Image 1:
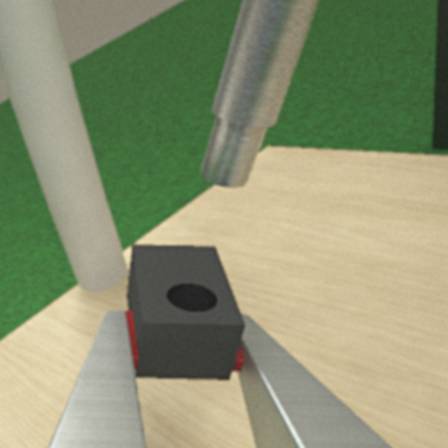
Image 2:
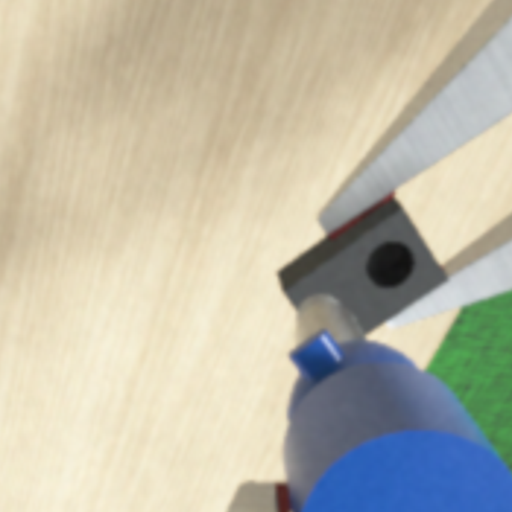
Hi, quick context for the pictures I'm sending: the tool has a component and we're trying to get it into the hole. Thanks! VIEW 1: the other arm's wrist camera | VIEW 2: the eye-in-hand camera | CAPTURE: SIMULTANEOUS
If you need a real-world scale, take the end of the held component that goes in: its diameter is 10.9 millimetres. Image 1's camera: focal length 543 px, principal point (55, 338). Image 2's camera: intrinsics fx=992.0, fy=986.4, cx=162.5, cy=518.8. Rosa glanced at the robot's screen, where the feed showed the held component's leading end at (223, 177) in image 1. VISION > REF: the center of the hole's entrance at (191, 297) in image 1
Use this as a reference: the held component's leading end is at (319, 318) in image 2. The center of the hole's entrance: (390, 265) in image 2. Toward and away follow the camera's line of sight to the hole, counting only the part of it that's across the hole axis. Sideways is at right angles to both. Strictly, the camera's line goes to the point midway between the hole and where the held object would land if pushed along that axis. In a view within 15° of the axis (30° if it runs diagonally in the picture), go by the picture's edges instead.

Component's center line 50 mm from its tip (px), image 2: (348, 386)
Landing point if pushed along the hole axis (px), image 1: (207, 255)
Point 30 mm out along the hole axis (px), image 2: (417, 306)
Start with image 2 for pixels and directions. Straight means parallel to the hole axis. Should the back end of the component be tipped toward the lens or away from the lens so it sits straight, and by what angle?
Away from the lens, 5.8°
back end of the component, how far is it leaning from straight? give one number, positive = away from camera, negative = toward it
-5.8°
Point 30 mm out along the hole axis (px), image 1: (217, 169)
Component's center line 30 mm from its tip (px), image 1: (270, 31)
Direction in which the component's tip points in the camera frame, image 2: [0.04, -0.43, 0.90]
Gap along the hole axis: 20.5 mm
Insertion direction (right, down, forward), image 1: [0.00, 0.77, 0.64]
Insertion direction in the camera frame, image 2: [0.00, -0.51, 0.86]
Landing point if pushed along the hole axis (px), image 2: (308, 289)
